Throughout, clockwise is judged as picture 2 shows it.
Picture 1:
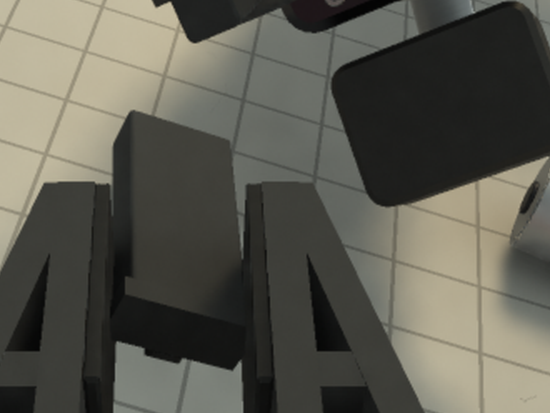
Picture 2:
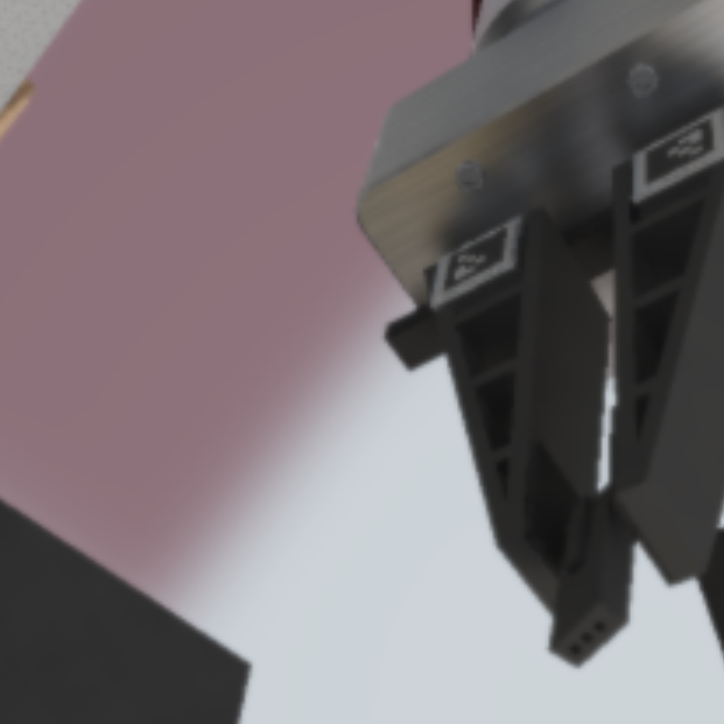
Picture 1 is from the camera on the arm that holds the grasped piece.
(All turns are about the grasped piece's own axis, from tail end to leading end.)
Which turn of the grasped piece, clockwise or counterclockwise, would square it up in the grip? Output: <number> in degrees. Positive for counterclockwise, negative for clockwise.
-23
